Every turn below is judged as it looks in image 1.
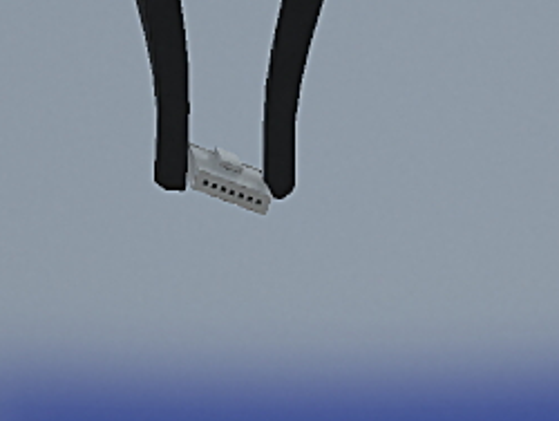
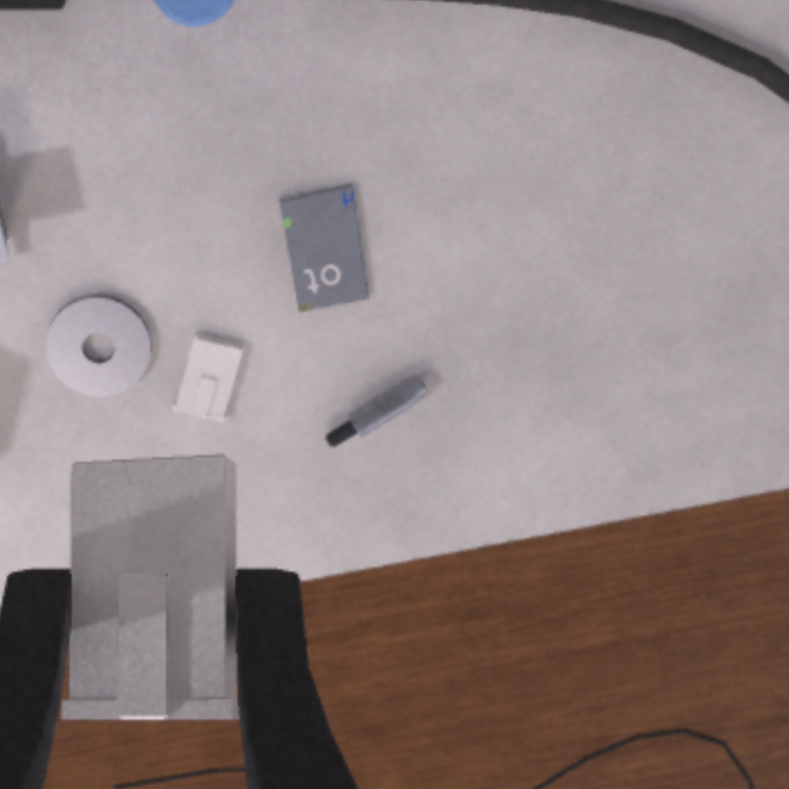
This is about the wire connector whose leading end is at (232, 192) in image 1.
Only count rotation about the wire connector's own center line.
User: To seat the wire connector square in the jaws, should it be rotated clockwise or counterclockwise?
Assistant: counterclockwise
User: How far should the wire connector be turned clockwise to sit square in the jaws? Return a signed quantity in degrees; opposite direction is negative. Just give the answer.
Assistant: -16
